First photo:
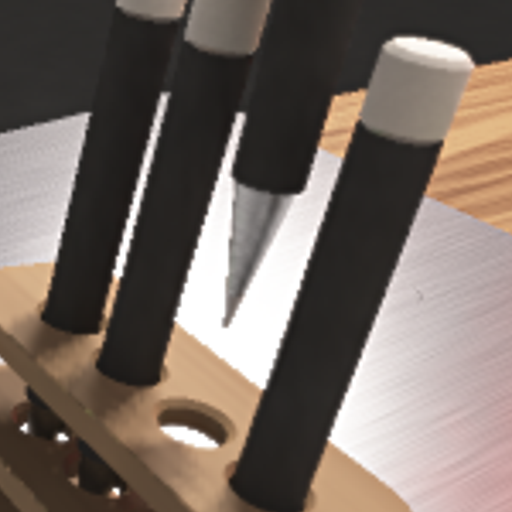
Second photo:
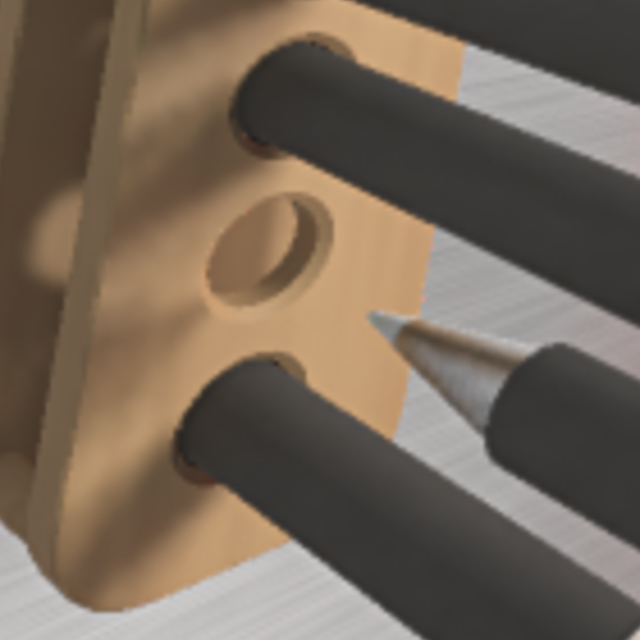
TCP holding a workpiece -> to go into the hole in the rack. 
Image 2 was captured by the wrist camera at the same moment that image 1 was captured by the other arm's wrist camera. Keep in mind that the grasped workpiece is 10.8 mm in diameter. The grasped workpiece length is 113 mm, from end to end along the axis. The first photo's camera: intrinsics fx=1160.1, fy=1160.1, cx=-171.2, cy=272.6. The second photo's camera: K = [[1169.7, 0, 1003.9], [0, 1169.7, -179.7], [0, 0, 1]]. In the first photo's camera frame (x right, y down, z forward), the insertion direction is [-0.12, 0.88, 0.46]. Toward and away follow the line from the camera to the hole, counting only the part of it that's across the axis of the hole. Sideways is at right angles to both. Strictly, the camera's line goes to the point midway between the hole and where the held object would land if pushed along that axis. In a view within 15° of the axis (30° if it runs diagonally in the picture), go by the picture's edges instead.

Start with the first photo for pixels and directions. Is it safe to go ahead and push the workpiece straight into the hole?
Yes. It's lined up and straight, so guide it straight in.
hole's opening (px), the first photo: (194, 421)
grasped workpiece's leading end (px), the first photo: (225, 327)
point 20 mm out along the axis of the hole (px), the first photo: (227, 317)
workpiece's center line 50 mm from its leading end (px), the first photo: (314, 15)
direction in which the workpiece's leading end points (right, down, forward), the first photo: [-0.10, 0.89, 0.45]
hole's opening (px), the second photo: (270, 256)
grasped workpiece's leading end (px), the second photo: (371, 315)
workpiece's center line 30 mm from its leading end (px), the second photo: (574, 425)
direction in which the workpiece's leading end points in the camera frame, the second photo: [-0.86, -0.11, 0.49]
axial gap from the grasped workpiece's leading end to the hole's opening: 18.1 mm
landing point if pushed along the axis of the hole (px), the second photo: (270, 257)
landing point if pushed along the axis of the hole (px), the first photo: (195, 421)
